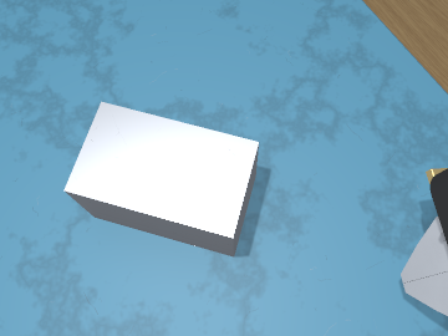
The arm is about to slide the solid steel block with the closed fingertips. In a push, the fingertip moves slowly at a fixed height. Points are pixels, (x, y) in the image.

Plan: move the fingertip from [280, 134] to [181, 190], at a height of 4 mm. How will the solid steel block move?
It slides, and turns clockwise by about 20° (seen from above).
